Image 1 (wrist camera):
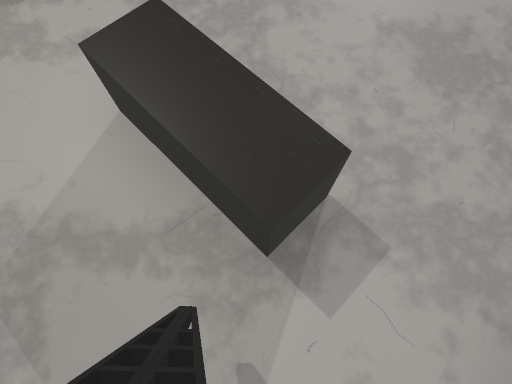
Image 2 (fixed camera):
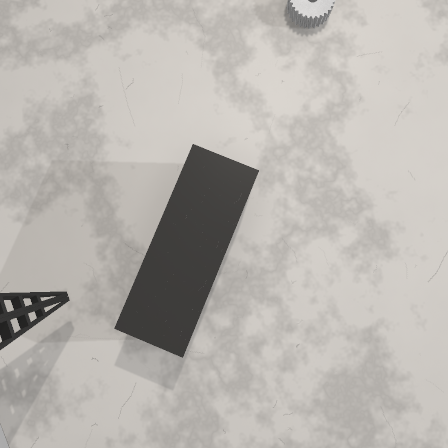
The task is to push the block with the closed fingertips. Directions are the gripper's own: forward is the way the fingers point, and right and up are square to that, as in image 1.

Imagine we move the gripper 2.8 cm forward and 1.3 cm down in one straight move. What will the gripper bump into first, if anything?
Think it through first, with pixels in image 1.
Path of the gripper's tip: (187, 311) to (200, 313)
Height above the table: 3.9 cm to 0.8 cm
Nothing is in the way.
Answer: Nothing
